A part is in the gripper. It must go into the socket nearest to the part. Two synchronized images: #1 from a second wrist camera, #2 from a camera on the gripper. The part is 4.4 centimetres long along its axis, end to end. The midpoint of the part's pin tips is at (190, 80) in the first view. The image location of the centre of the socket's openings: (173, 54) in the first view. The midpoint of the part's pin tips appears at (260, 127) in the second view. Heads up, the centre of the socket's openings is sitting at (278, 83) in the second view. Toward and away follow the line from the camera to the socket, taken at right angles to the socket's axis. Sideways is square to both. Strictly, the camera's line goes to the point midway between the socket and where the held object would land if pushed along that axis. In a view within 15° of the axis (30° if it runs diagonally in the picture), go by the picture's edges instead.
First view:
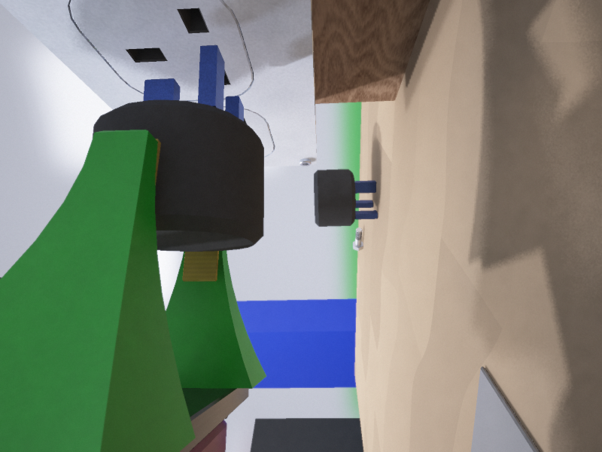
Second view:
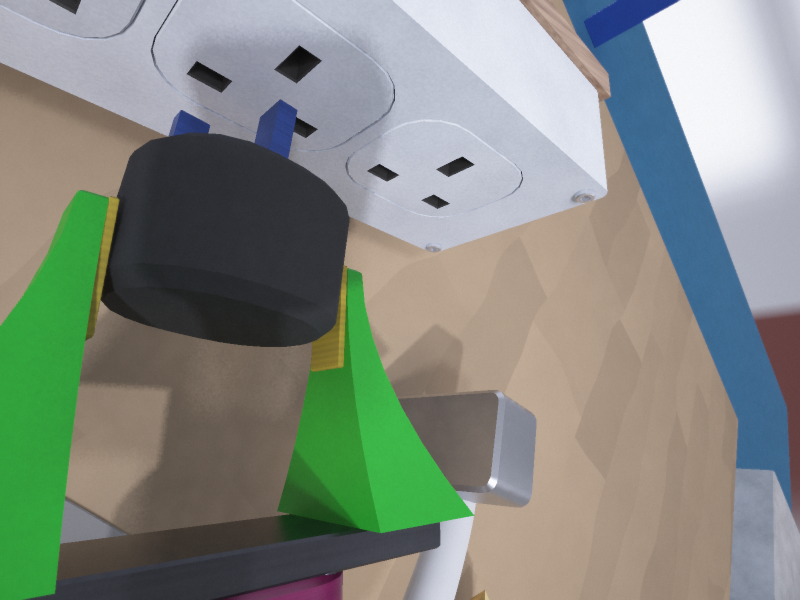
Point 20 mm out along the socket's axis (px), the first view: (168, 119)
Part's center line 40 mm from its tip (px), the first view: (183, 227)
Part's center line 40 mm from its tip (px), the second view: (222, 302)
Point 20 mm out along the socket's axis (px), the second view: (266, 164)
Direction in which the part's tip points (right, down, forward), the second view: [0.08, -0.94, 0.34]
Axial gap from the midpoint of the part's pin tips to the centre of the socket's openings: 9 mm
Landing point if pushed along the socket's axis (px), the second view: (266, 94)
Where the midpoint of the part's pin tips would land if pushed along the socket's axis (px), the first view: (192, 53)

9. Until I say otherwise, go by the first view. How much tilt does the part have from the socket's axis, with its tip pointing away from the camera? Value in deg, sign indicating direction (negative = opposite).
-3

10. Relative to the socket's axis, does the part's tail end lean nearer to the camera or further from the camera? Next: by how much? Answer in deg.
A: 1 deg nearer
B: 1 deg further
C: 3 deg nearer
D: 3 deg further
D

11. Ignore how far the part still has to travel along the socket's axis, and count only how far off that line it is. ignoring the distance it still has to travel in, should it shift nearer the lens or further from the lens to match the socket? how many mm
further from the lens, 2 mm

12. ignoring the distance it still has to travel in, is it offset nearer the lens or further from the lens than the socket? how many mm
nearer the lens, 2 mm

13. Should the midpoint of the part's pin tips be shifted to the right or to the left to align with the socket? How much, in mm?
Left, 5 mm

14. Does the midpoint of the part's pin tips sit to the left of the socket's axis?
No

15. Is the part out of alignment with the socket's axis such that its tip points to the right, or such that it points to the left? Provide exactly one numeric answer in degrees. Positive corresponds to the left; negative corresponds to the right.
1

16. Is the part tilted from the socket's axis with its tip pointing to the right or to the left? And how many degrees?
Left, 1 deg

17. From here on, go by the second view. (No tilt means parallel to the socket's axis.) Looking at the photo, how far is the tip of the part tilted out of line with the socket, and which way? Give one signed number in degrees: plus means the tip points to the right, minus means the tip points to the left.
2°

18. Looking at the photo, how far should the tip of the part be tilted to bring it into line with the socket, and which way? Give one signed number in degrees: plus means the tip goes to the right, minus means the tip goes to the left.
-2°
